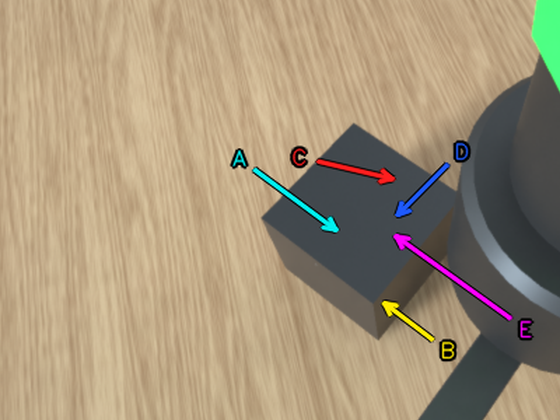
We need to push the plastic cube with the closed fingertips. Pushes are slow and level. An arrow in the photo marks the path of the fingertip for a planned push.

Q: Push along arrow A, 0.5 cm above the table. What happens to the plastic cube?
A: It slides along with almost no turn.
